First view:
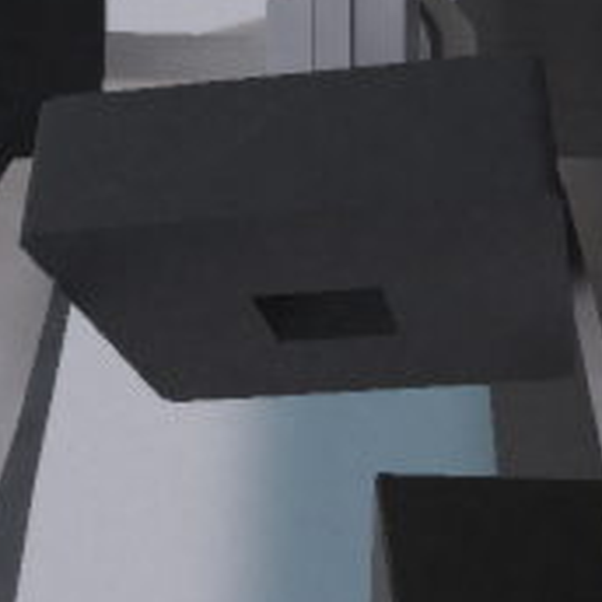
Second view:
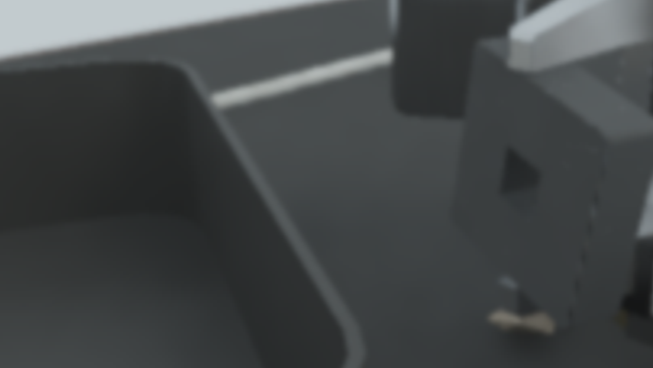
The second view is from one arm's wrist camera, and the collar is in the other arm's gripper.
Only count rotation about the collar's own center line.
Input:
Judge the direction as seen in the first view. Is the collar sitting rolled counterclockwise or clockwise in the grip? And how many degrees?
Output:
Counterclockwise, 11°
